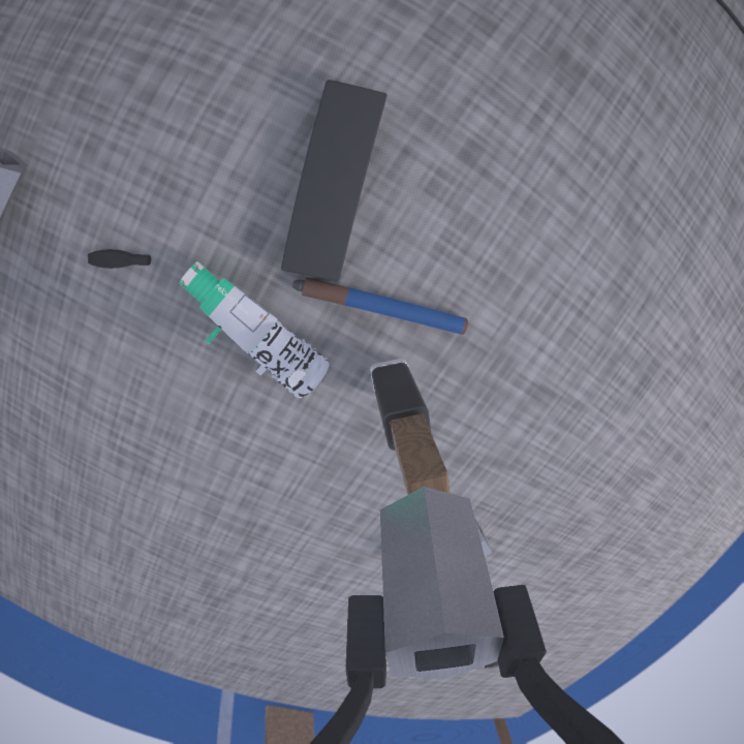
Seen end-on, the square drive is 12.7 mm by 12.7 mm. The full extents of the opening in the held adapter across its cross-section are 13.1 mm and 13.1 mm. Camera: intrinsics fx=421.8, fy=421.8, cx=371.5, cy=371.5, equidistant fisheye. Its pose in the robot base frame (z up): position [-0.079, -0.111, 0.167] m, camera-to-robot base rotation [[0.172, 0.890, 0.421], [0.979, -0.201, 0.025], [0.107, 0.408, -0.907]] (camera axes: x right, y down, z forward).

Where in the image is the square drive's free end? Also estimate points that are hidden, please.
x=430, y=493
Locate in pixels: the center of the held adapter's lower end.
x=426, y=520
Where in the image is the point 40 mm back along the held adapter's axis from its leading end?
x=443, y=649
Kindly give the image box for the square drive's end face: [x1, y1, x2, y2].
[410, 475, 448, 509]
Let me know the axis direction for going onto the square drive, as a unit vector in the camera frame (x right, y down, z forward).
[-0.11, -0.41, 0.91]
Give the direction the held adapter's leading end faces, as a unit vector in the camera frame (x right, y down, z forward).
[-0.01, -0.48, 0.88]
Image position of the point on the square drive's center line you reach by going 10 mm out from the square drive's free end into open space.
x=437, y=515
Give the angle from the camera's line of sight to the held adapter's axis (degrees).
49°
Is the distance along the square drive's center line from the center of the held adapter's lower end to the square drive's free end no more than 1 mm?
No
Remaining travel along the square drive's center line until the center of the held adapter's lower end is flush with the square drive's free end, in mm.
11.5 mm
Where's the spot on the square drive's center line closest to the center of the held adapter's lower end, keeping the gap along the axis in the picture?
x=438, y=518
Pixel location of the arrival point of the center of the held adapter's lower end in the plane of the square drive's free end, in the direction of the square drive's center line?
x=418, y=494
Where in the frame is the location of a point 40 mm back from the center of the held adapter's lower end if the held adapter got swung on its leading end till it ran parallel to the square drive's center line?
x=462, y=641
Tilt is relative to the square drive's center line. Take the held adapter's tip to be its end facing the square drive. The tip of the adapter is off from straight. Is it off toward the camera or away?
toward
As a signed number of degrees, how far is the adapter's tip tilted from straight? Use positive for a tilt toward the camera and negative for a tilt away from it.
+3°
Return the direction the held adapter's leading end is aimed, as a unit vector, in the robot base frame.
[-0.06, 0.11, -0.99]
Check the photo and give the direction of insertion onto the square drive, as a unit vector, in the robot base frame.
[0.00, 0.00, -1.00]
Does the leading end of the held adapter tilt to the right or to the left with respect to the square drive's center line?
Right
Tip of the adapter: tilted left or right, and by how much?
Right by 6°
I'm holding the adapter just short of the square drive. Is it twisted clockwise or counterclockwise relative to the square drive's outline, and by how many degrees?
Clockwise, 2 degrees.
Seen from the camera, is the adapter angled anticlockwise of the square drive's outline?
No
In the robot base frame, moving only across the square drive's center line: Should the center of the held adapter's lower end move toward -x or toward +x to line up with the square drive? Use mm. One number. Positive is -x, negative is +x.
-0.4
